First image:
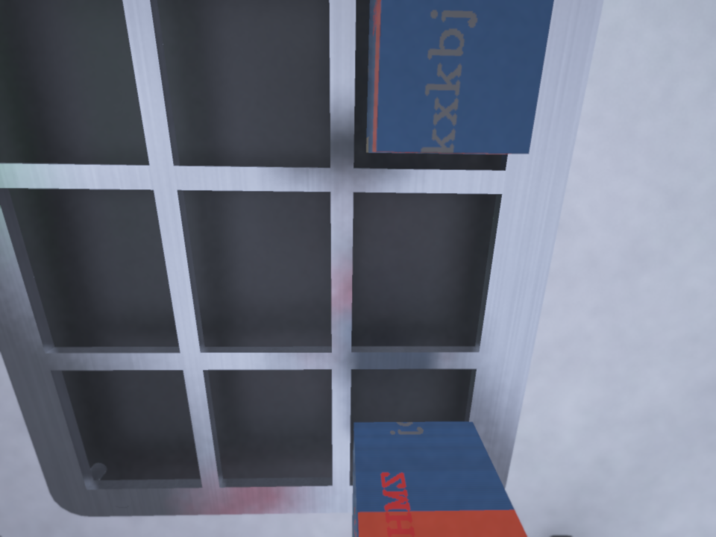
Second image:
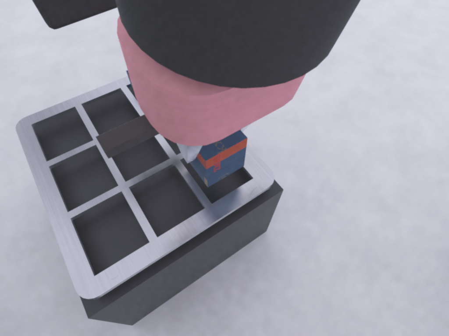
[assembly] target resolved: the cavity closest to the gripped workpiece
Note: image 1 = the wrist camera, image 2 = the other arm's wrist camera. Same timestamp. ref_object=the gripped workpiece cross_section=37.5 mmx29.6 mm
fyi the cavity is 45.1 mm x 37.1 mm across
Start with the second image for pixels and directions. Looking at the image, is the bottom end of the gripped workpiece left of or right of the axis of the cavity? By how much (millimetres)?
3.2 mm left
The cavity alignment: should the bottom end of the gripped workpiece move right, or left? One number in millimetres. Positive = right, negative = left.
3.2
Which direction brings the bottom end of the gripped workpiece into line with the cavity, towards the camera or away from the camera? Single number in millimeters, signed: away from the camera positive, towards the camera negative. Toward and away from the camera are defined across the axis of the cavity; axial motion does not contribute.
1.3
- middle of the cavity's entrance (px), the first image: (409, 430)
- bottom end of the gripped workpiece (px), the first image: (408, 479)
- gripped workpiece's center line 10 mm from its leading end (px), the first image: (415, 516)
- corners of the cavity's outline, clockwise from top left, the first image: (350, 369), (476, 368), (459, 484), (349, 485)
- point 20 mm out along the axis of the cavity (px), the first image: (423, 488)
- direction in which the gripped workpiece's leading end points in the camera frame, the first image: [-0.03, -0.32, 0.95]
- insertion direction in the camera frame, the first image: [-0.03, -0.32, 0.95]
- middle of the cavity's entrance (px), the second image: (216, 168)
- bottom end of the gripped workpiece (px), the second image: (211, 157)
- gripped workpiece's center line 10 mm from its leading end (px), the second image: (210, 149)
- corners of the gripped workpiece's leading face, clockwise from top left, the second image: (179, 149), (214, 131), (243, 166), (207, 187)
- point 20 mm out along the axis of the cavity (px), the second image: (215, 153)
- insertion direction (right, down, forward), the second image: [-0.01, 0.53, 0.85]
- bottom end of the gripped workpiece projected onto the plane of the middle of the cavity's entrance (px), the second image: (211, 170)
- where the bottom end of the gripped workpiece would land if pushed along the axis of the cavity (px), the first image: (398, 429)
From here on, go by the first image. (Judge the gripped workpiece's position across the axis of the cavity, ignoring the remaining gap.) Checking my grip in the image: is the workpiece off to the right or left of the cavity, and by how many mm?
Left, 3.1 mm
